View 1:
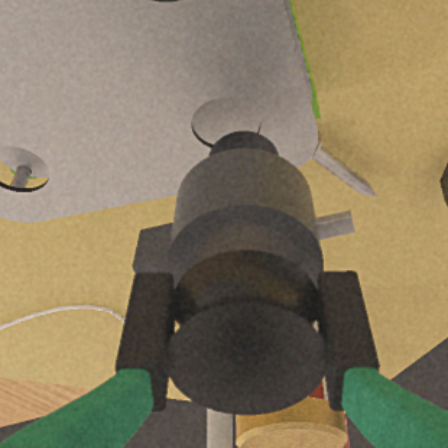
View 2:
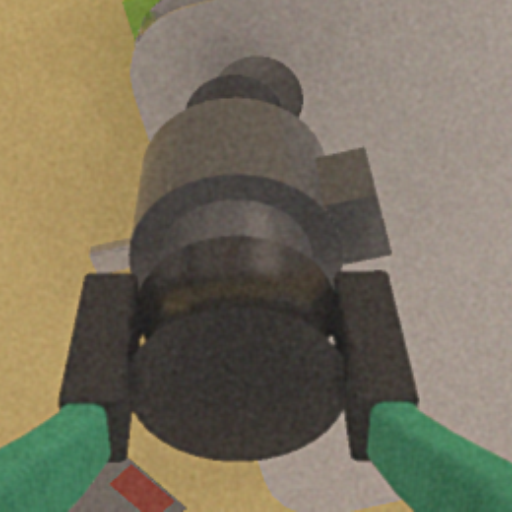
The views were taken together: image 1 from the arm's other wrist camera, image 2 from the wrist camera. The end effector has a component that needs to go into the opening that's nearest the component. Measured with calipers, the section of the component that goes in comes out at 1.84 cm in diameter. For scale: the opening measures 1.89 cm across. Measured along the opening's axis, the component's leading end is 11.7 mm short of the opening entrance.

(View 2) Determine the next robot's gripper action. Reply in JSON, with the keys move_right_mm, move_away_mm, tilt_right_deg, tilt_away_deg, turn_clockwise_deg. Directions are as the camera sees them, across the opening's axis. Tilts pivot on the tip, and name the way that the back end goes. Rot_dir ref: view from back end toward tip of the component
{"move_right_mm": 4.7, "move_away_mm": 1.9, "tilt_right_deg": 1, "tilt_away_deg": -11, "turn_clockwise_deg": 0}
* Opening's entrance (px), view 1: [225, 125]
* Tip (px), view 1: [243, 159]
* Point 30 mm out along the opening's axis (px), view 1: [223, 209]
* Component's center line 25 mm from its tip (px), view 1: [244, 221]
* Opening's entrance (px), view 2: [256, 100]
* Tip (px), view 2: [233, 114]
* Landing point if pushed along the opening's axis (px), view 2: [232, 93]
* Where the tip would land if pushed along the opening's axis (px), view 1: [243, 129]
